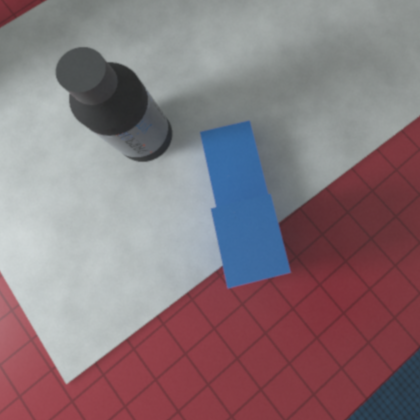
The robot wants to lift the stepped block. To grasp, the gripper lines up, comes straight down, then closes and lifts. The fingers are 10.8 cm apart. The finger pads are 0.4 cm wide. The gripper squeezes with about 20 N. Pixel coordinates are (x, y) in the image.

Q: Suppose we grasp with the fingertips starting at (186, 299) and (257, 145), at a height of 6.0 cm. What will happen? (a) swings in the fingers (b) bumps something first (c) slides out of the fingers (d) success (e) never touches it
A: e
